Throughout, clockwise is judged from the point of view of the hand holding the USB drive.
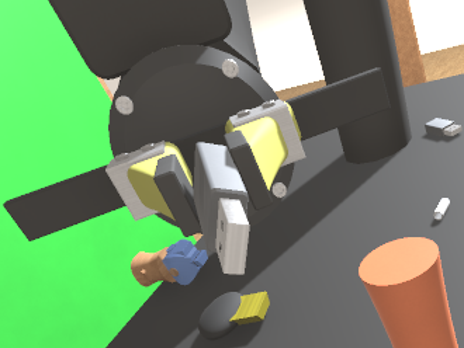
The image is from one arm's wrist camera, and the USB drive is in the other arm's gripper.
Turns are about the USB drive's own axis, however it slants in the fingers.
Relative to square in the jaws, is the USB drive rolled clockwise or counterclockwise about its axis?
Counterclockwise

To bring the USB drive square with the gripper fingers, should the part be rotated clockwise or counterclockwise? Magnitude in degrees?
Clockwise, 29°
